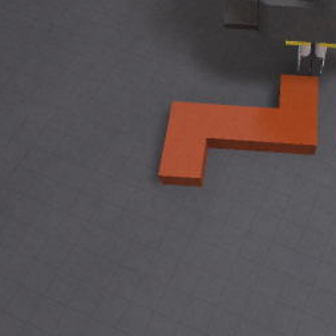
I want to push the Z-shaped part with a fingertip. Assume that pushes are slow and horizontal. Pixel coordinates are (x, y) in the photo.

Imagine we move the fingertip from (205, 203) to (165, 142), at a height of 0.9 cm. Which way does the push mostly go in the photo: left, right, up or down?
up

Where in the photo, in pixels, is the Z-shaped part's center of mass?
(243, 128)

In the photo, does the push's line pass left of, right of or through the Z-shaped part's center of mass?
Left of it

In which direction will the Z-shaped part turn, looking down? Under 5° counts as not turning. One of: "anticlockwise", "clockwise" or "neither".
clockwise
